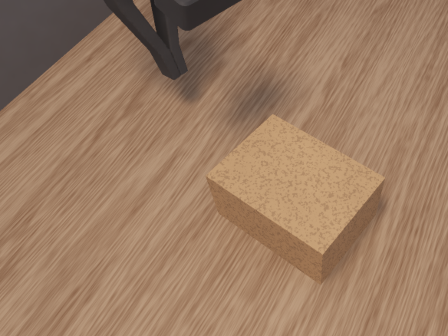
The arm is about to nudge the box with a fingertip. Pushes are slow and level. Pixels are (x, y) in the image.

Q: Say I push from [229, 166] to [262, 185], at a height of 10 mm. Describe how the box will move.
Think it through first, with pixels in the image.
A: In the image, it goes mostly right.
The center of mass is at [295, 196]. Projected to the push's height, it's at [296, 208].
The push's line passes through the center of mass.
Pushing right, through the center of mass, slides it with almost no turn.
Answer: It slides along with almost no turn.
